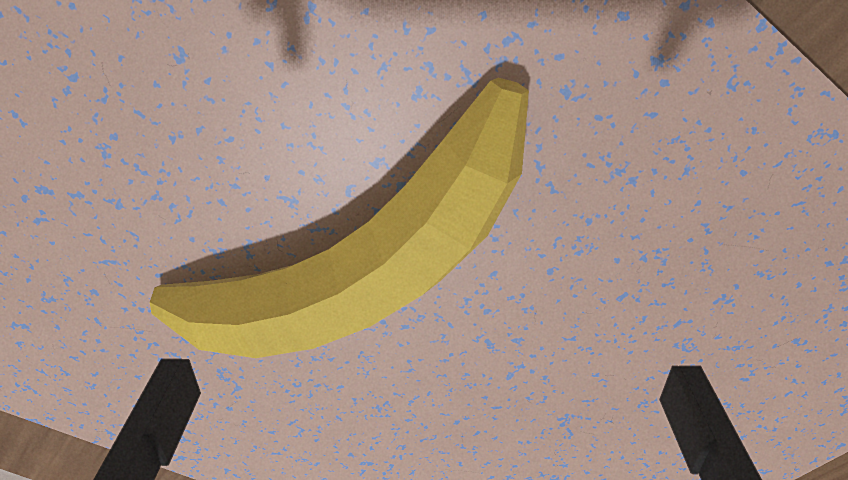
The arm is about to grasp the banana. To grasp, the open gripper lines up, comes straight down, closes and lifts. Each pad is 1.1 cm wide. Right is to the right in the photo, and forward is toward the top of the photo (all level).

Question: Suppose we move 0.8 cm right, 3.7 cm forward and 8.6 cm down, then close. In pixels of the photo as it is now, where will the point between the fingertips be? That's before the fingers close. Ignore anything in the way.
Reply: [458, 76]

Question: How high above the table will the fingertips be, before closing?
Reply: 0.4 cm

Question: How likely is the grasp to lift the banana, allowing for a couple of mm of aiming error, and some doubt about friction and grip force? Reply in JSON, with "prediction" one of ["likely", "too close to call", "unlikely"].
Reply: {"prediction": "too close to call"}
